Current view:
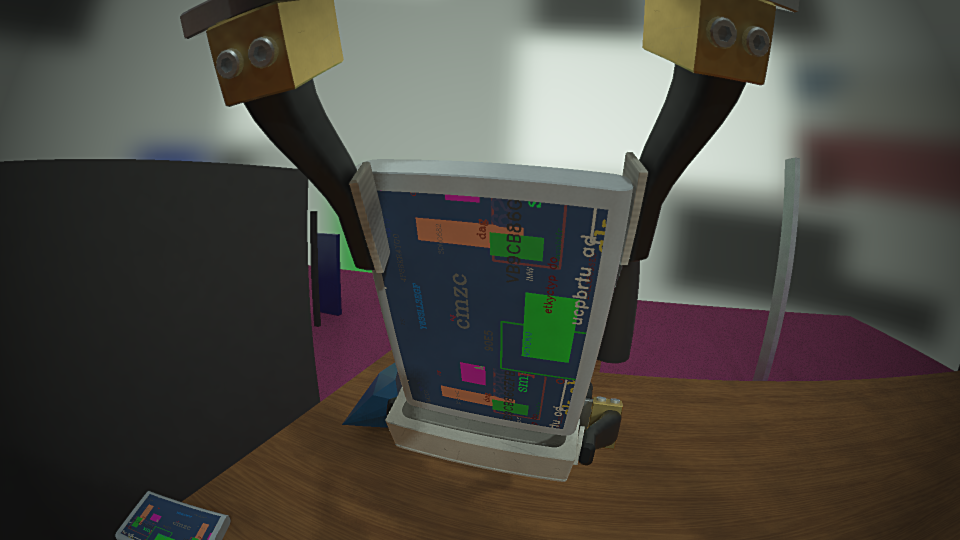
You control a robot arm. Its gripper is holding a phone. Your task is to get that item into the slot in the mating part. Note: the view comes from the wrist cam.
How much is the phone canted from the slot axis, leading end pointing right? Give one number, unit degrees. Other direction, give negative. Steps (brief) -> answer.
Leading end at (488, 411)
50 mm back along its center line: (486, 320)
If it were straight, that would be at (486, 320)
The difference has a component of 0.0 px left
At about 3.27 px/mm, that's 0.0 / 3.27 = 0.0 mm
Its tail end leans asin(0.0 / 50) = 0° that way
Answer: 0
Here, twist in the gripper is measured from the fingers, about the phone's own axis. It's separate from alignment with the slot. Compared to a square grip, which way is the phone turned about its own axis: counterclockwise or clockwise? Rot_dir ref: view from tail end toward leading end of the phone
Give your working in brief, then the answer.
Across its leading end, its midline runs from (408, 393) to (576, 426)
Square in the fingers, that would run from (402, 409) to (575, 409)
So it's rolled about 13° clockwise
Answer: Clockwise
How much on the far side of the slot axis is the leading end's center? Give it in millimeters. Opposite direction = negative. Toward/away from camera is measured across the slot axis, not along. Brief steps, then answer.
Leading end at (488, 411), slot at (481, 422)
Gap along the axis ≈ 9.8 mm
Pushed straight in, it lands at (489, 424)
Its miss has a component of 2.0 px towards the camera
Scale that way ≈ 1.96 px/mm
Offset = 2.0 / 1.96 = 1.0 mm
Answer: -1.0
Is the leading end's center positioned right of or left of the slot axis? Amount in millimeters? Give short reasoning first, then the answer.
Leading end at (488, 411), slot at (481, 422)
Gap along the axis ≈ 9.8 mm
Pushed straight in, it lands at (489, 424)
Its miss has a component of 7.4 px right
Scale that way ≈ 2.38 px/mm
Offset = 7.4 / 2.38 = 3.1 mm
Answer: Right, 3.1 mm
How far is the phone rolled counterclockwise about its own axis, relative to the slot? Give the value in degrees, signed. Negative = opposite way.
0
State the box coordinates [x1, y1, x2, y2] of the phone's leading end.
[406, 386, 575, 435]
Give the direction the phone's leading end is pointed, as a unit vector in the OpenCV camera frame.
[0.02, 0.83, 0.55]
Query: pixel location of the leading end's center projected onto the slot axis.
(481, 410)
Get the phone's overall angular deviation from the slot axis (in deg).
0 degrees
